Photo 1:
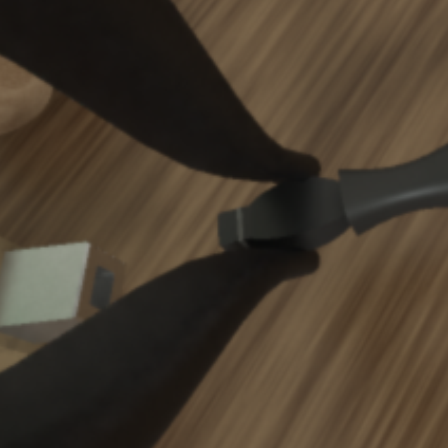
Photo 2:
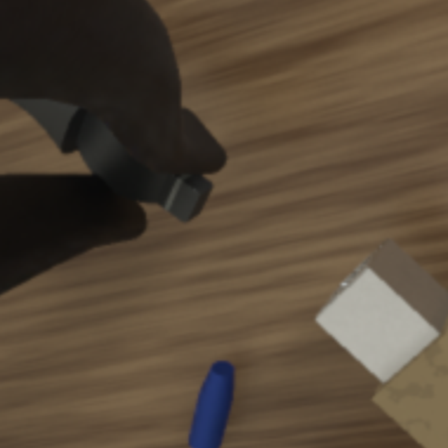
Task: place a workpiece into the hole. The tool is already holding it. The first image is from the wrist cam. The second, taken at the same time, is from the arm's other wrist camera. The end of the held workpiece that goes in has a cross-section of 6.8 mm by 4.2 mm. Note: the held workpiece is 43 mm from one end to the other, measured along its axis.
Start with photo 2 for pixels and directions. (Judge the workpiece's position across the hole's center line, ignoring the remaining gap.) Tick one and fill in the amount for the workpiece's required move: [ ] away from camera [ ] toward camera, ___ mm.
Away from camera, 3.2 mm
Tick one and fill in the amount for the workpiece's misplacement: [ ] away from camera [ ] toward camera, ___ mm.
Toward camera, 3.2 mm
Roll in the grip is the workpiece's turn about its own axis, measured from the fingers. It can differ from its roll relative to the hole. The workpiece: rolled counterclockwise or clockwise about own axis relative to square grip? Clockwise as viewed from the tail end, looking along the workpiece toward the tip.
Clockwise
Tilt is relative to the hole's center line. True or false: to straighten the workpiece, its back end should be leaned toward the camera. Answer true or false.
true
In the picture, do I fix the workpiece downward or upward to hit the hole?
Fix it upward in the picture.
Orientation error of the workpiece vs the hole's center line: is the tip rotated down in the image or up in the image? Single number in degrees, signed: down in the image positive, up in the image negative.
-6
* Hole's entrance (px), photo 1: (102, 288)
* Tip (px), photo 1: (222, 234)
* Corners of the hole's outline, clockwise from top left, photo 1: (97, 264), (115, 273), (107, 313), (89, 305)
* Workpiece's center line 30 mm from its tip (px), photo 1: (390, 192)
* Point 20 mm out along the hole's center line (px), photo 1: (208, 276)
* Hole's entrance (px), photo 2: (351, 276)
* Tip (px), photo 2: (200, 204)
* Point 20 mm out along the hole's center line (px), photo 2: (263, 194)
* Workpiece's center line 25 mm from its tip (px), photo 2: (77, 114)
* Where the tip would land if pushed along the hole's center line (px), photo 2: (319, 314)
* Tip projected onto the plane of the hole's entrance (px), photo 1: (81, 251)
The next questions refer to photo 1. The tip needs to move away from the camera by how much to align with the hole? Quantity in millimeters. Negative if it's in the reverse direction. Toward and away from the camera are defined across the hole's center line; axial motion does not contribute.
4.7
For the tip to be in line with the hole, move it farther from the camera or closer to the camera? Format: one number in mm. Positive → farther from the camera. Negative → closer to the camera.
4.7
